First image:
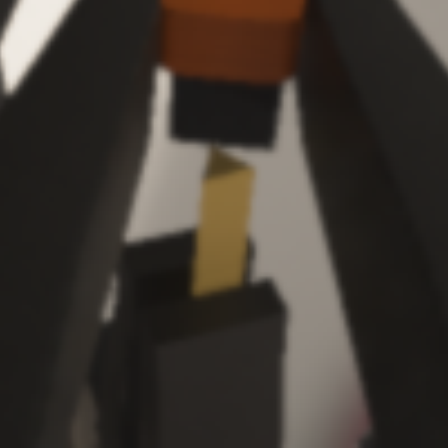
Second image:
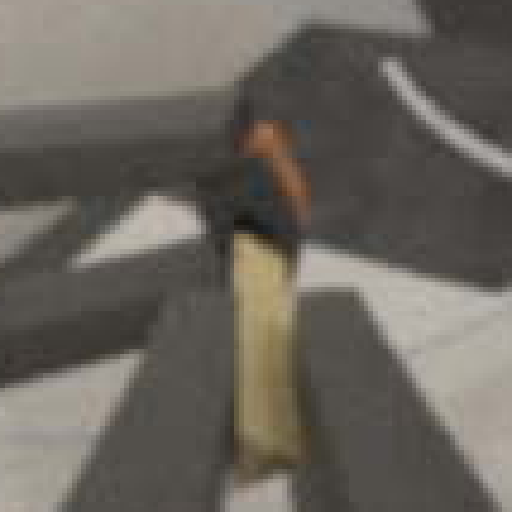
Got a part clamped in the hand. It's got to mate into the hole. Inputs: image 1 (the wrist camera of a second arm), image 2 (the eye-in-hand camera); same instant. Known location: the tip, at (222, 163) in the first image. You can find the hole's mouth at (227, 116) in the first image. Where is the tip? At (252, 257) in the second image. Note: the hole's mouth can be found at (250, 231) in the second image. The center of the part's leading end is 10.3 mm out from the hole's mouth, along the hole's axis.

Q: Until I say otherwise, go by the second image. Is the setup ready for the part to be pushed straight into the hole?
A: Yes. It's lined up and straight, so guide it straight in.
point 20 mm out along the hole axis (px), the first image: (219, 204)
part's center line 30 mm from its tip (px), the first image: (211, 279)
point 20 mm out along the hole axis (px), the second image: (253, 284)
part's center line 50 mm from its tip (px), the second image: (257, 436)
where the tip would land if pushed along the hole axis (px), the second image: (250, 232)
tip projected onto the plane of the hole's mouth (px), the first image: (226, 116)
